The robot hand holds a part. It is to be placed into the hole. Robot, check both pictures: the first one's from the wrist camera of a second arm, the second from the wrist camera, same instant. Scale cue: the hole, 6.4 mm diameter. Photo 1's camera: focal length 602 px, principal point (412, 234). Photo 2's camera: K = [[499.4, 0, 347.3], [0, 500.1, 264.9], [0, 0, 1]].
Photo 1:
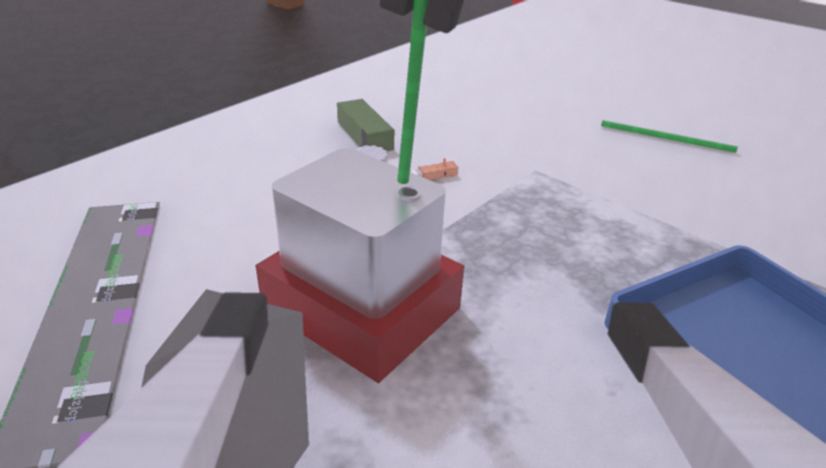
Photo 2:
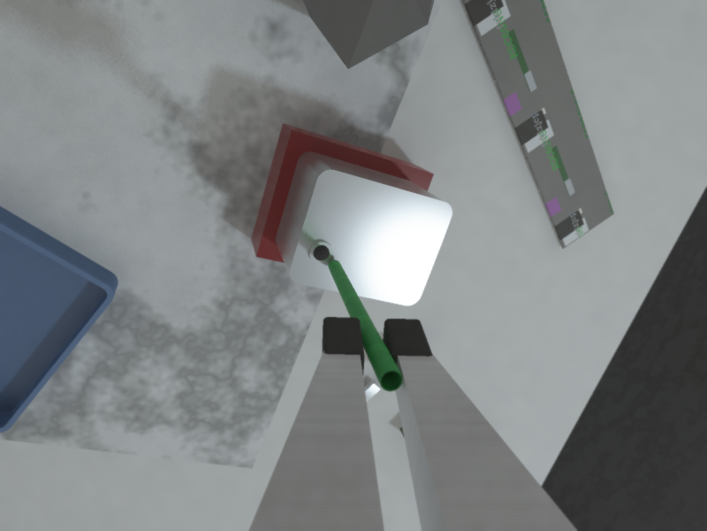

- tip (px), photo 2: (334, 266)
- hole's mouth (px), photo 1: (409, 192)
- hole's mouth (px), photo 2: (321, 253)
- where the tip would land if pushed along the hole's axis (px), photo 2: (333, 264)
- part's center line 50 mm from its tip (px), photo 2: (356, 309)
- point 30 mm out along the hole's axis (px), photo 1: (412, 122)
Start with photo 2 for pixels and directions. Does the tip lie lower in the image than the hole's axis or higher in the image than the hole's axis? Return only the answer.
lower
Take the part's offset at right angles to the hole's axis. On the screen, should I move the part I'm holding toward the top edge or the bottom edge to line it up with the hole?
top
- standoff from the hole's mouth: 1.6 mm
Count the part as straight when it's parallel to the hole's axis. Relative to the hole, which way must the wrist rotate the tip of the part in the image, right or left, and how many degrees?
Left, 6 degrees
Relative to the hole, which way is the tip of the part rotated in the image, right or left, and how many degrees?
Right, 6 degrees
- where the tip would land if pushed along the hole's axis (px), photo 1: (403, 183)
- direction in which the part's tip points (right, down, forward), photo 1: [-0.09, 0.71, 0.70]
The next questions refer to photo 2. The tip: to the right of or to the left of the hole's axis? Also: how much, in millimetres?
right, 4.8 mm
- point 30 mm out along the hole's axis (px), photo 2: (340, 284)
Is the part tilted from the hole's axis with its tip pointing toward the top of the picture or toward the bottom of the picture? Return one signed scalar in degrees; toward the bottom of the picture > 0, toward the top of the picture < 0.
+8
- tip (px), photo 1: (403, 180)
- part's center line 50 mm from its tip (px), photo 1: (414, 68)
